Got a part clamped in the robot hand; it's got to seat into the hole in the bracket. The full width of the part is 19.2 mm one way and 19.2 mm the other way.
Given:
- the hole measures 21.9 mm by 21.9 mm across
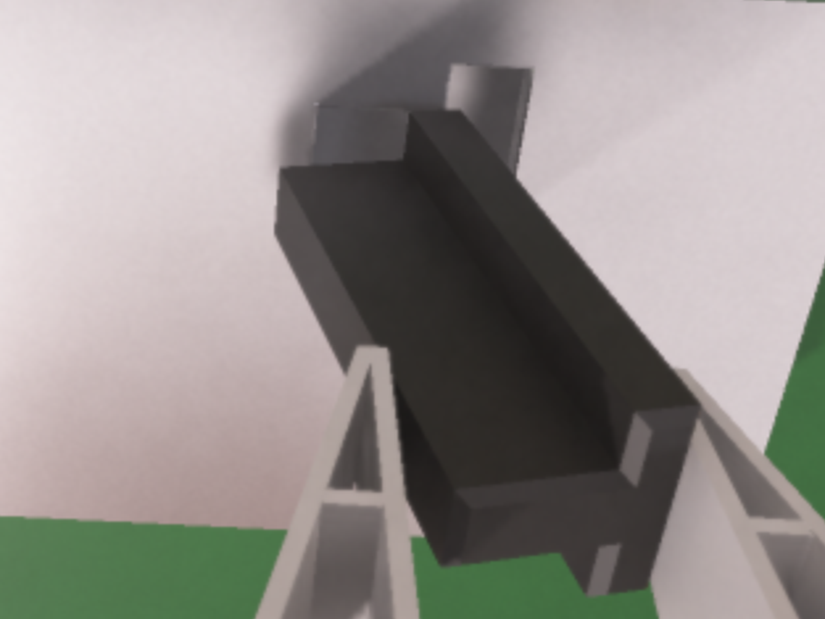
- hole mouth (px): (414, 158)
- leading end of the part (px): (360, 190)
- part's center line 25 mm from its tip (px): (440, 318)
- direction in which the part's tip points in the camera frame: [-0.25, -0.55, 0.80]
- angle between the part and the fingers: 16 deg
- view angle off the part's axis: 34 deg
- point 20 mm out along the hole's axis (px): (432, 251)
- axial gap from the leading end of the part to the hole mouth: 2 mm
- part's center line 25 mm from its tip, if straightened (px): (374, 314)
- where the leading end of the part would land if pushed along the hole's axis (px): (359, 179)
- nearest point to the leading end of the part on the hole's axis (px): (416, 169)
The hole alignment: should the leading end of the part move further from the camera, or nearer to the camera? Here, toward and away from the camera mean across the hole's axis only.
nearer
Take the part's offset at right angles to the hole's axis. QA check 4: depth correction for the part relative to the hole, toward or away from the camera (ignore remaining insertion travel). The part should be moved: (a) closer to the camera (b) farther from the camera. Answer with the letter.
a
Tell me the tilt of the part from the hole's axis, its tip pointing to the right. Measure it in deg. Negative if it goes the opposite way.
-14
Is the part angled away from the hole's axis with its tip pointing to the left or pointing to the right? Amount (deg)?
14 deg left
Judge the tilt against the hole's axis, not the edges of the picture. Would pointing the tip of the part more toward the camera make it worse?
Yes
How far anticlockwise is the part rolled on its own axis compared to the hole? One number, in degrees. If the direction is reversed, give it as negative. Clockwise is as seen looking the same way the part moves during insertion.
0
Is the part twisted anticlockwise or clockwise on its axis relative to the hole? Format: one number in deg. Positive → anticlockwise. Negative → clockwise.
0
